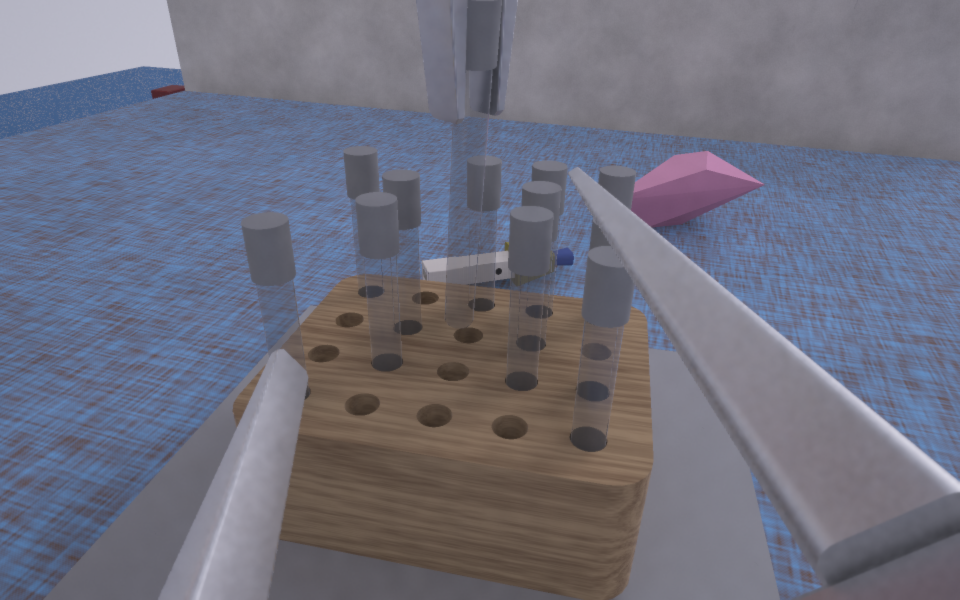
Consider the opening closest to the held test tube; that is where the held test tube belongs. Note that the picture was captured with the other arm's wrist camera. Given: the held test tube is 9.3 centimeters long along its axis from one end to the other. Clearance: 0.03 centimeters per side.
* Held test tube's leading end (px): (458, 320)
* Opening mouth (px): (468, 335)
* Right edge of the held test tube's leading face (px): (471, 320)
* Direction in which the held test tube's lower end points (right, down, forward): [-0.07, 0.79, 0.61]
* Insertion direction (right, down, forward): [-0.02, 0.87, 0.49]
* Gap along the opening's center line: 7.9 mm
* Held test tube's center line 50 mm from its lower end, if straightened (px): (458, 163)
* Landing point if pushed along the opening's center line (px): (458, 341)
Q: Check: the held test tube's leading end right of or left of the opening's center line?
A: Left
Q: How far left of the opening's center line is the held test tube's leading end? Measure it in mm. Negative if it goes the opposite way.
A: 3.1
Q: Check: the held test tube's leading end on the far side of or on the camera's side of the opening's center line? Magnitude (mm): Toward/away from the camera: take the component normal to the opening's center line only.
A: Camera's side, 3.8 mm
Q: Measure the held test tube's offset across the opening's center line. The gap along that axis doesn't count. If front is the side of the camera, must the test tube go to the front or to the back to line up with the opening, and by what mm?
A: To the back, 3.8 mm.
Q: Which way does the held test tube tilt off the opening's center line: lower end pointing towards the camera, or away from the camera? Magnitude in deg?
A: Away, 8.0 degrees
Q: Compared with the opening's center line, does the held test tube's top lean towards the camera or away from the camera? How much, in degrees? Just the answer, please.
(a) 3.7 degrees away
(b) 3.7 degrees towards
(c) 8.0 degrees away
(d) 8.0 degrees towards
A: d
